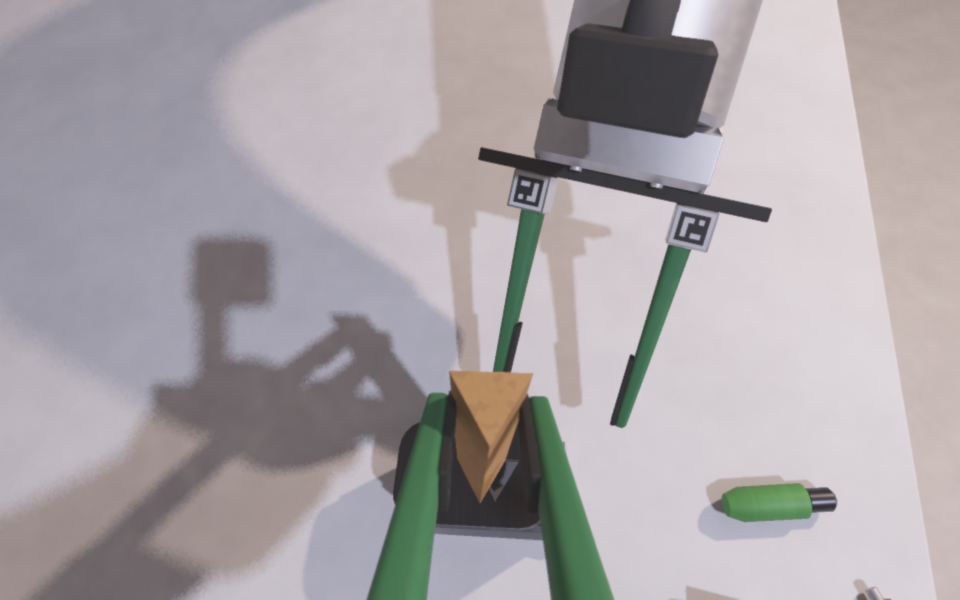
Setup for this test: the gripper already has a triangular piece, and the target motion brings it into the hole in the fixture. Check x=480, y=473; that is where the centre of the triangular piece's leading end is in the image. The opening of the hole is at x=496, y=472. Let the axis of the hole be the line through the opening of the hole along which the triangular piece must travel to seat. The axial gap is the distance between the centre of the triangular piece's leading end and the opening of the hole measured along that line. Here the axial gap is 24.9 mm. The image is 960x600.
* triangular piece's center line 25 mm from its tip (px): x=482, y=462
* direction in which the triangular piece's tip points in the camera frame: [-0.02, 0.46, 0.89]
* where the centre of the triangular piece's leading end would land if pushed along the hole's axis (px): x=494, y=484

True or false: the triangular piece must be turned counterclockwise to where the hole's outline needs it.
False

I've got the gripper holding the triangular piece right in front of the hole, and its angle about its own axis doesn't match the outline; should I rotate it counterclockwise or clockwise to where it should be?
Rotate it 2° clockwise.

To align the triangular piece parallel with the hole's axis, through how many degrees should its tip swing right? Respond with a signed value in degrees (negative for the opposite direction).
+16

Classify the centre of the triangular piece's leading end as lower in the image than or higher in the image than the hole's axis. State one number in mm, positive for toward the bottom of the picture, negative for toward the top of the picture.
+5.0

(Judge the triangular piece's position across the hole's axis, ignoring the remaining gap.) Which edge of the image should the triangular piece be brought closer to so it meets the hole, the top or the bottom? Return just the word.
top

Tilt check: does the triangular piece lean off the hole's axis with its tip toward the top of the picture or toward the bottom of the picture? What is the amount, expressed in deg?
1 degree up
